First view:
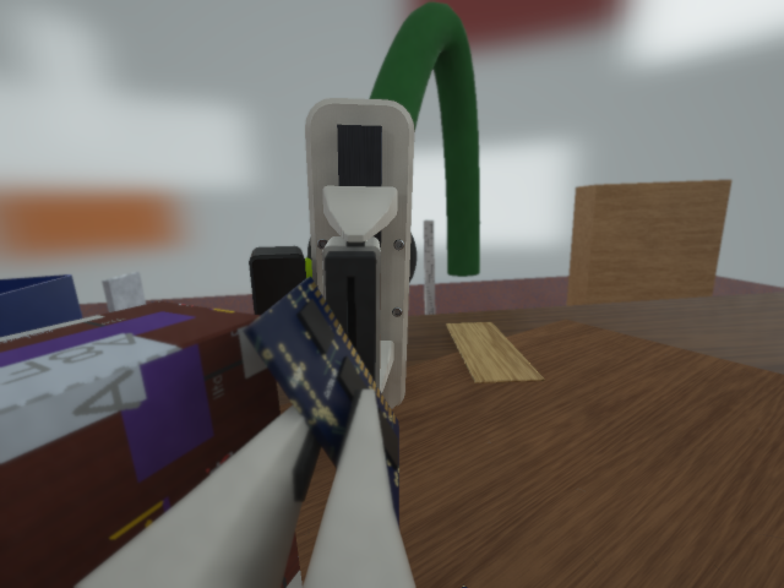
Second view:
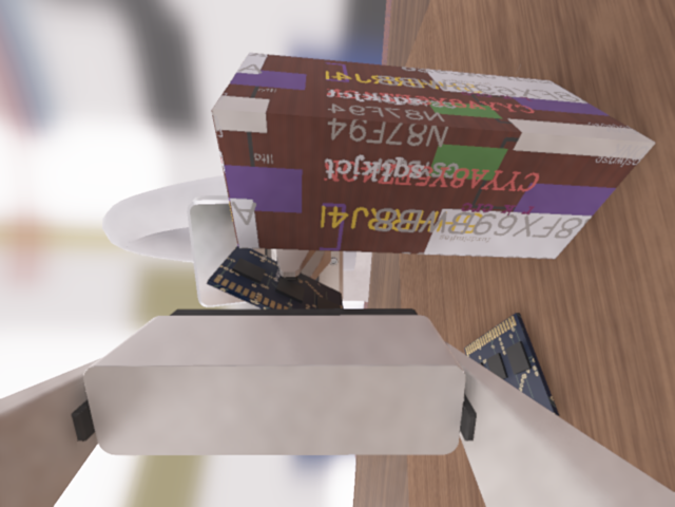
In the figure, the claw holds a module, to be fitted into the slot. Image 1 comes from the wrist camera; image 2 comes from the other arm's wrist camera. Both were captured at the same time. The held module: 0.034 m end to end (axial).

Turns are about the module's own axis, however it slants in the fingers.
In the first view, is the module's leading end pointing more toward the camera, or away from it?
away
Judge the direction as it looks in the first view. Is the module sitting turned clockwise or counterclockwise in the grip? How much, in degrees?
29° counterclockwise
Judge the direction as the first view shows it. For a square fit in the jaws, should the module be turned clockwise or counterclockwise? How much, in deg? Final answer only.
29° clockwise
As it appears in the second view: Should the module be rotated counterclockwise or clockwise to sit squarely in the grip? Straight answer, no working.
counterclockwise
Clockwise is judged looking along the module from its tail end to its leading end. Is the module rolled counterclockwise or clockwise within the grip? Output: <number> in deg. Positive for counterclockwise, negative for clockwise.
+29
